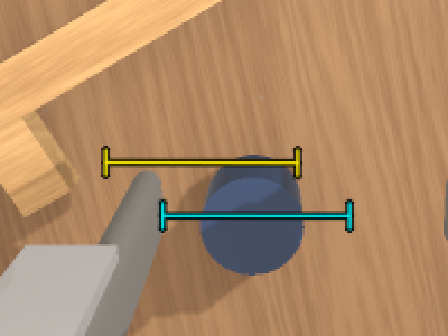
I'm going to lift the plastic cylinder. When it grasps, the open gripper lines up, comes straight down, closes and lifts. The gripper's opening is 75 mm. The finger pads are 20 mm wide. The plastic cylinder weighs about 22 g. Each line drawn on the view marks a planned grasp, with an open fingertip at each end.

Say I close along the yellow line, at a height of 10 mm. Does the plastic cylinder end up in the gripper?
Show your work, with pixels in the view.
Open fingertips: [105, 162] and [297, 162]
Way in: clear.
The fingers overlap it by 10 mm from their tips.
They only catch its edge, so the first finger pushes it aside.
Answer: No.
